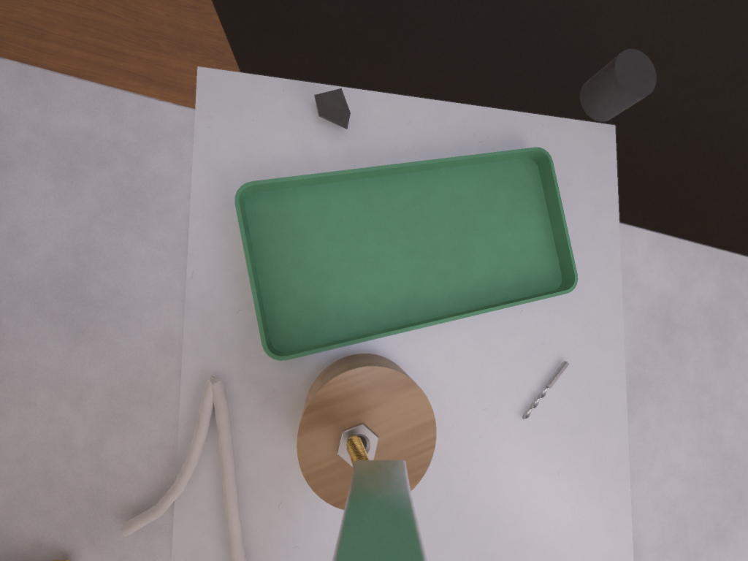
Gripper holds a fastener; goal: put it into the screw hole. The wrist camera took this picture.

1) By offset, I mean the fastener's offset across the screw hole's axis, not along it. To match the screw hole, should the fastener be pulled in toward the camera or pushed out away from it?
Pushed out

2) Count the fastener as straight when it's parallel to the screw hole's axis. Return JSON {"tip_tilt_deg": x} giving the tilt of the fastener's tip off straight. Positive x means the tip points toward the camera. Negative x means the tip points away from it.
{"tip_tilt_deg": 5}

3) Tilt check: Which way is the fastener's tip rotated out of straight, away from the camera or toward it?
The tip is rotated 5° toward the camera.

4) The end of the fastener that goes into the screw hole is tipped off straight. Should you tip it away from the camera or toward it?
away

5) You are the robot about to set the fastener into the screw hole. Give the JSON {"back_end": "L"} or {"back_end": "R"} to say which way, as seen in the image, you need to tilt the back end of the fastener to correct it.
{"back_end": "L"}

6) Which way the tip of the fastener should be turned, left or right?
It should be turned to the right.

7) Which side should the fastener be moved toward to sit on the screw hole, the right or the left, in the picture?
right

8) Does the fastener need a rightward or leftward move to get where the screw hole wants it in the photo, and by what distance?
Rightward, 2.2 mm

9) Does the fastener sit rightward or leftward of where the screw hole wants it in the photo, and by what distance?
Leftward, 2.2 mm
